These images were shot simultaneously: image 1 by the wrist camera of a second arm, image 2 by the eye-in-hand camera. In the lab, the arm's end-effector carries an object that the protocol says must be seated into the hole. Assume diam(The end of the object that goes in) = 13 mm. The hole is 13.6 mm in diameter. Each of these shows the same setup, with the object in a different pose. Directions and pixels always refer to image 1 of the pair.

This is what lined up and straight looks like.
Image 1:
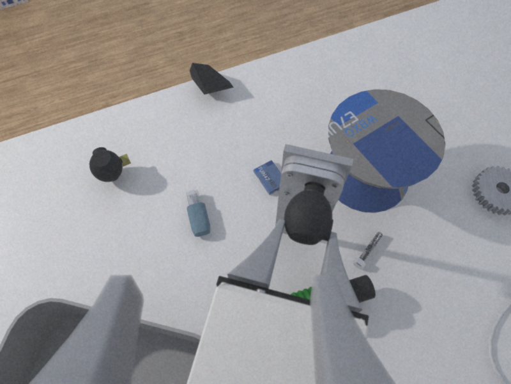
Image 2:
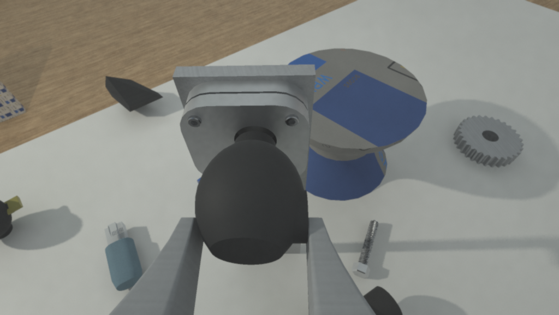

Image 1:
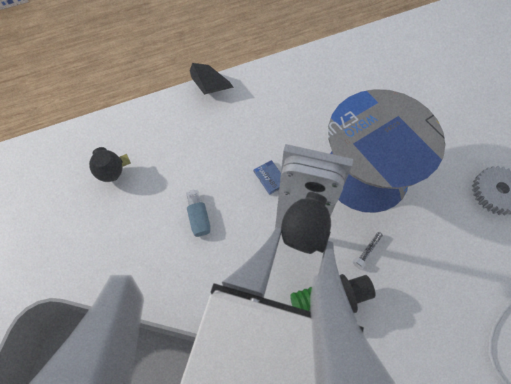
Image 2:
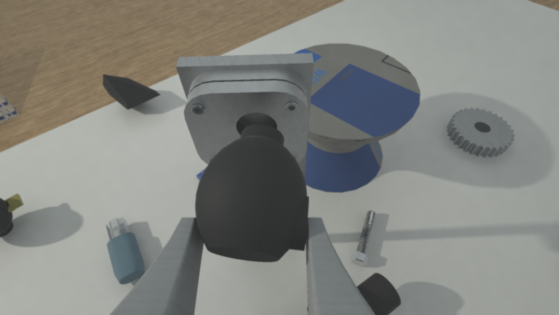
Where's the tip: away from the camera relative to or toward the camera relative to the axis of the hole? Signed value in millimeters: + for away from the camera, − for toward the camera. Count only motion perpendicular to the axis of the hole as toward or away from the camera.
-5
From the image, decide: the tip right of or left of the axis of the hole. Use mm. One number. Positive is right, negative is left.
3
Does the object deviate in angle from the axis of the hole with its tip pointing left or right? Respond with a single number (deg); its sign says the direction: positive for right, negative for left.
8
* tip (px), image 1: (317, 196)
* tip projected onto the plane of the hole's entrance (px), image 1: (320, 184)
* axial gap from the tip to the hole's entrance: 8 mm

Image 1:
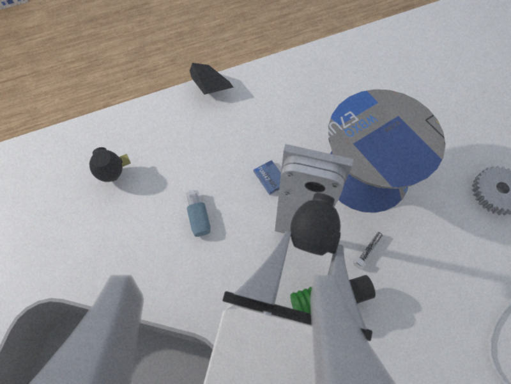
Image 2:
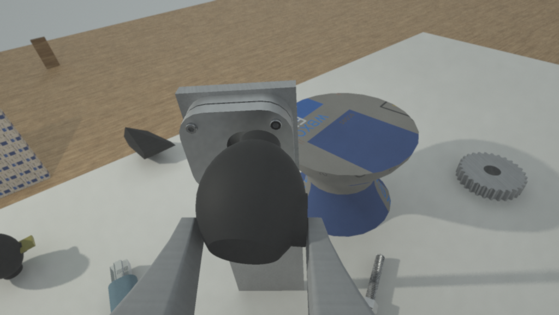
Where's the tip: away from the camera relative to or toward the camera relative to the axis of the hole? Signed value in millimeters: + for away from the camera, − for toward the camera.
-8
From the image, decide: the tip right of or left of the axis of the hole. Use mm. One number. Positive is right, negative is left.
7
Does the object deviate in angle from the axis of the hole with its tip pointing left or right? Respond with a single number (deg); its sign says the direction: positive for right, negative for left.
4
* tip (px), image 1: (324, 196)
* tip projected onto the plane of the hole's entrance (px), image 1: (327, 183)
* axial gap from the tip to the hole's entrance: 9 mm

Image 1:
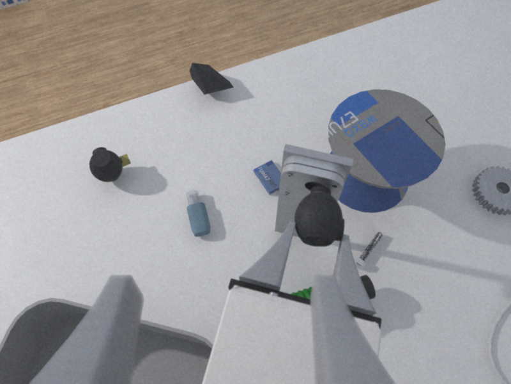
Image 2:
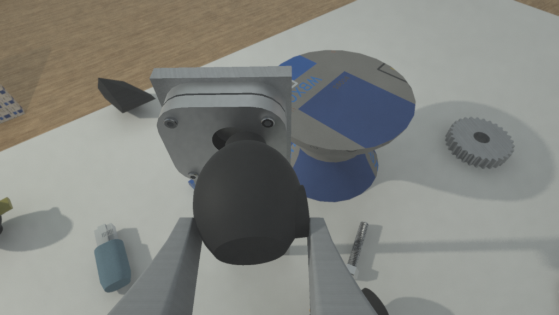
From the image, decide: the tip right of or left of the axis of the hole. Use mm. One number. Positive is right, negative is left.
4
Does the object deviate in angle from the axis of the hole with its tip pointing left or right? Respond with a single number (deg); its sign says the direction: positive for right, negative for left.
-7
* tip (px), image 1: (320, 190)
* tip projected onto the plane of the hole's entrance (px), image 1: (321, 188)
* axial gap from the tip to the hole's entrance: 1 mm

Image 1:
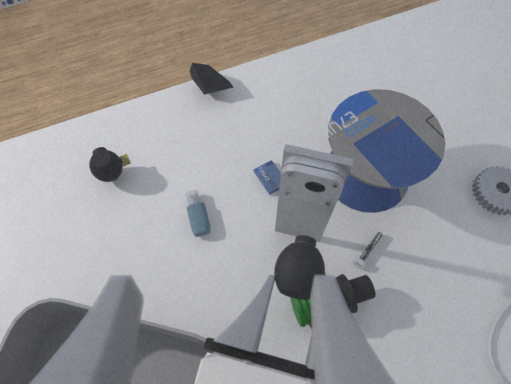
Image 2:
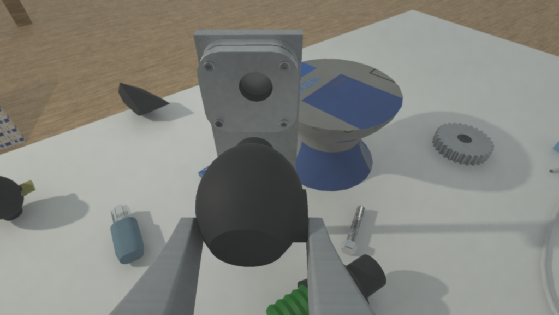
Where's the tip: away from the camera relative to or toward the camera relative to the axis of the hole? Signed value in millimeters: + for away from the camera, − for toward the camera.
3
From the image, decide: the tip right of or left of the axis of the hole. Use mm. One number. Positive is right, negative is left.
2
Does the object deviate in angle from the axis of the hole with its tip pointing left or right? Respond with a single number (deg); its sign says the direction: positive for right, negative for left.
-1
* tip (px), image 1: (306, 239)
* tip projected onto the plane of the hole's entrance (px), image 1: (317, 189)
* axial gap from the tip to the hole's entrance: 35 mm
